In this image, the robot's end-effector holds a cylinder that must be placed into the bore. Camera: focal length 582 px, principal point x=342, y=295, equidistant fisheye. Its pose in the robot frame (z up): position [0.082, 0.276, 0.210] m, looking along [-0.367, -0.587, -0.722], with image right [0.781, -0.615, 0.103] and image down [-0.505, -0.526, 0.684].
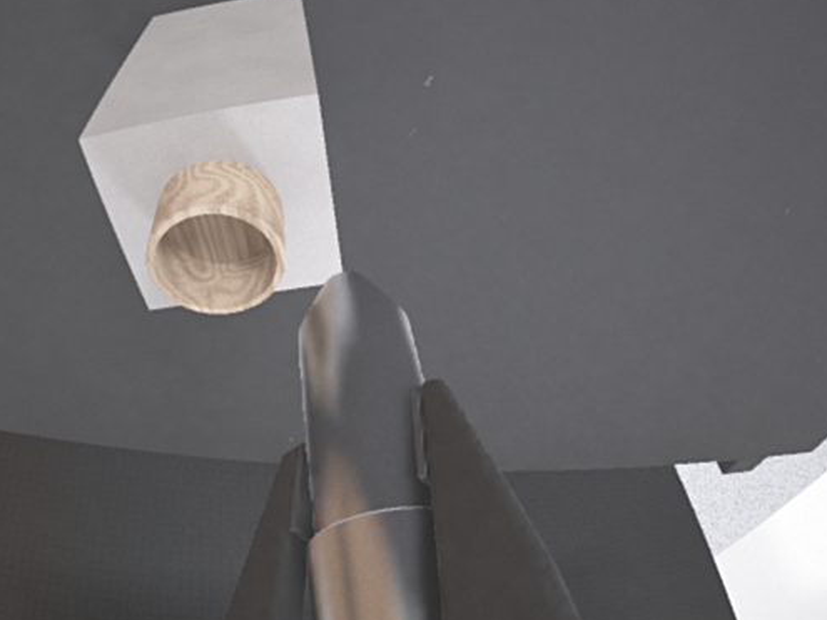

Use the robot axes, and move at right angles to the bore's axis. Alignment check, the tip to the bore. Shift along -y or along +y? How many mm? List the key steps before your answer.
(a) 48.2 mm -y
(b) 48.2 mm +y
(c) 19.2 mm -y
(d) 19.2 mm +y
Move right ≈ -27.5 mm, along [0.76, -0.65, 0.00]
Move farther from the camera ≈ -1.8 mm, along [-0.65, -0.76, 0.00]
y: -27.5 × -0.65 + -1.8 × -0.76 = 19.2 mm
=> d
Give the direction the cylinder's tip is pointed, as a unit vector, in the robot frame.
[0.00, 0.00, -1.00]
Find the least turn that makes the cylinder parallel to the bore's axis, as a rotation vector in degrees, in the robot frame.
[0, 0, 0]
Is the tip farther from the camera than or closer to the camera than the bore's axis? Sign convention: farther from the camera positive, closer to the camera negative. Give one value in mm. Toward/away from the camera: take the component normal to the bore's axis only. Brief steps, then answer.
Tip at x=346, y=289, bore at x=215, y=264
Gap along the axis ≈ 7.4 mm
Pushed straight in, it lands at x=343, y=266
Its miss has a component of 6.4 px farther from the camera
Scale that way ≈ 3.57 px/mm
Offset = 6.4 / 3.57 = 1.8 mm
=> 1.8
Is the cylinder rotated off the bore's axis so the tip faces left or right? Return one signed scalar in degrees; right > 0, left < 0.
0
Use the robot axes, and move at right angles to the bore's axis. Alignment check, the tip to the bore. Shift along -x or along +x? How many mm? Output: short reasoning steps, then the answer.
Move right ≈ -27.5 mm, along [0.76, -0.65, 0.00]
Move farther from the camera ≈ -1.8 mm, along [-0.65, -0.76, 0.00]
x: -27.5 × 0.76 + -1.8 × -0.65 = -19.7 mm
=> -x, 19.7 mm
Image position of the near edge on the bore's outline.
x=209, y=213
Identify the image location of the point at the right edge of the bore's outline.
x=277, y=262
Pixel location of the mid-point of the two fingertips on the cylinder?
x=364, y=425
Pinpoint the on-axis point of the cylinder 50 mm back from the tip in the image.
x=382, y=511
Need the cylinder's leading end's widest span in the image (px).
48 px
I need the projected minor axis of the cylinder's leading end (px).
35 px
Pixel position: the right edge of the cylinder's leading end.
x=370, y=288
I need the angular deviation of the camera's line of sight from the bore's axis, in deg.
40°
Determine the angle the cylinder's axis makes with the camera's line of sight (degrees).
43°
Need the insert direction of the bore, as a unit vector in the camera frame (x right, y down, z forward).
[-0.10, -0.68, 0.72]
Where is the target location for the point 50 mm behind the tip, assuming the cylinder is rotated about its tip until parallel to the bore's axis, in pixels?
x=382, y=511
